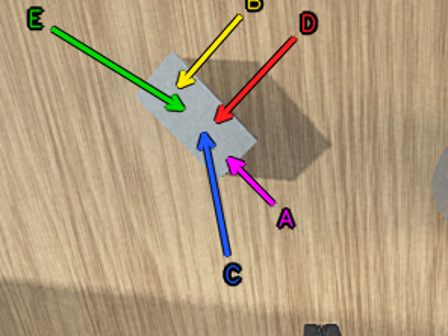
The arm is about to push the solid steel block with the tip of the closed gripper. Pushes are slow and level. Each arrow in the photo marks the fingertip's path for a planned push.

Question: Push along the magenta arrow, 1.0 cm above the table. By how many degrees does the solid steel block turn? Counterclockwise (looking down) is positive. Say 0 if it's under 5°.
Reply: 0
